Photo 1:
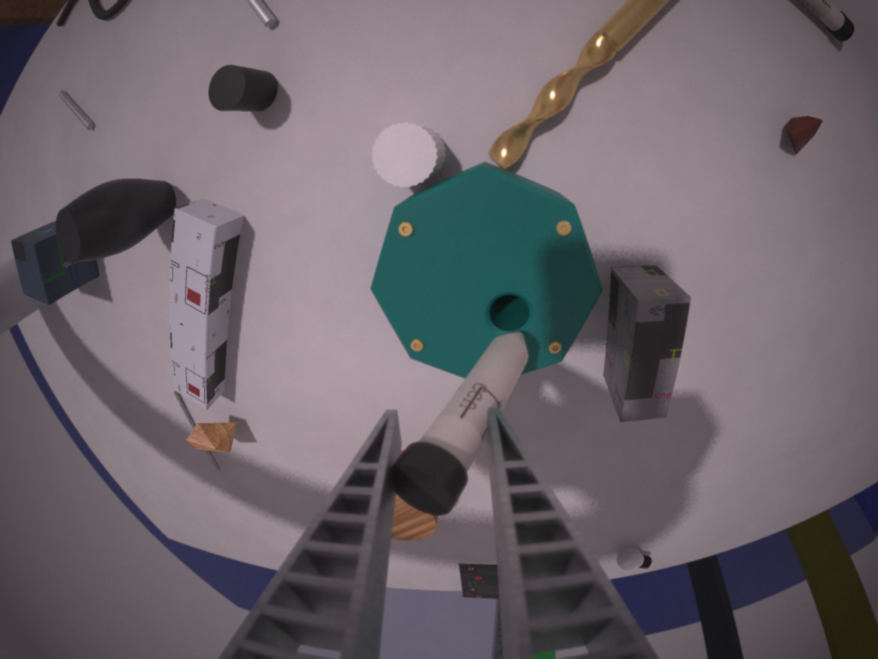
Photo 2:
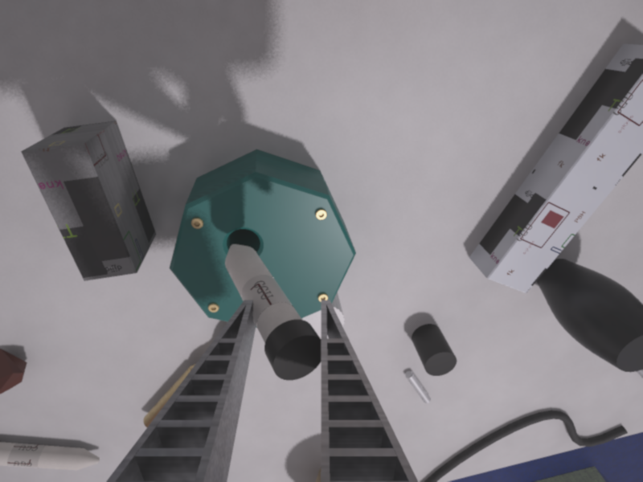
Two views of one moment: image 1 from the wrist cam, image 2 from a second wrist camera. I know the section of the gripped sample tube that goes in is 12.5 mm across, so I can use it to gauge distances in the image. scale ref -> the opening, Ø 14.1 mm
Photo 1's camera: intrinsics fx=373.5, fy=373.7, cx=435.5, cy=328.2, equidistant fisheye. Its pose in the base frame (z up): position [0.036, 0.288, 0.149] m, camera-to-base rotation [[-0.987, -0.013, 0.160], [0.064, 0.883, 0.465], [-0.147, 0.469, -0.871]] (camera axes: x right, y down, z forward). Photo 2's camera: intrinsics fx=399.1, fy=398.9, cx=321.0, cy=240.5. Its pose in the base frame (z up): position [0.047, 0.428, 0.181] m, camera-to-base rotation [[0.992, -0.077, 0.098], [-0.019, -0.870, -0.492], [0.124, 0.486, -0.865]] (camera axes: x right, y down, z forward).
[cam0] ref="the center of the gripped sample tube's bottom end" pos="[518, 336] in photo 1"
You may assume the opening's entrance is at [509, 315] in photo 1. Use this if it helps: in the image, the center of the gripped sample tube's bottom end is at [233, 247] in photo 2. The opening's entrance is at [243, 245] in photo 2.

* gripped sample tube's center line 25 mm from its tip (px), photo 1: [493, 378]
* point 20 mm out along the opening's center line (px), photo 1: [511, 344]
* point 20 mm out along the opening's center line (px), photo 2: [240, 271]
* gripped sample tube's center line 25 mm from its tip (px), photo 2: [252, 279]
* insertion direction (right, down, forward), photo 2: [-0.12, -0.49, 0.87]
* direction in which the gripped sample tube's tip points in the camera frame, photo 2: [-0.44, -0.43, 0.79]
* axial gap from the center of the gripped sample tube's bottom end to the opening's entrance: 8 mm
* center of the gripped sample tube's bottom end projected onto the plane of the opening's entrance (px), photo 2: [235, 238]
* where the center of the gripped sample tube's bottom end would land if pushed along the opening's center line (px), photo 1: [517, 325]
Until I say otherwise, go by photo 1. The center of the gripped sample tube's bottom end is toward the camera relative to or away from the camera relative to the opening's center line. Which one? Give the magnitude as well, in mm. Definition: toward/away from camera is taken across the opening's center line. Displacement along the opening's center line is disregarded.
4 mm away
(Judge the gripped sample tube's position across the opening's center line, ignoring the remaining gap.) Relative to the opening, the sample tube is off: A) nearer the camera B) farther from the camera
B
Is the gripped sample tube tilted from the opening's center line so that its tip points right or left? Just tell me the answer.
right
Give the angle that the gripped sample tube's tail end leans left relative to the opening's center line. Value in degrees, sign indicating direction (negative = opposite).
+19
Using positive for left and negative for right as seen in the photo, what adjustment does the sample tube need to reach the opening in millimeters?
+3 mm
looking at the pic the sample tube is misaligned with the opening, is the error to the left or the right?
to the right
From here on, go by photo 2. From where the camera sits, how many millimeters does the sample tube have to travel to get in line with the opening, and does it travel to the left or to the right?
4 mm, to the right
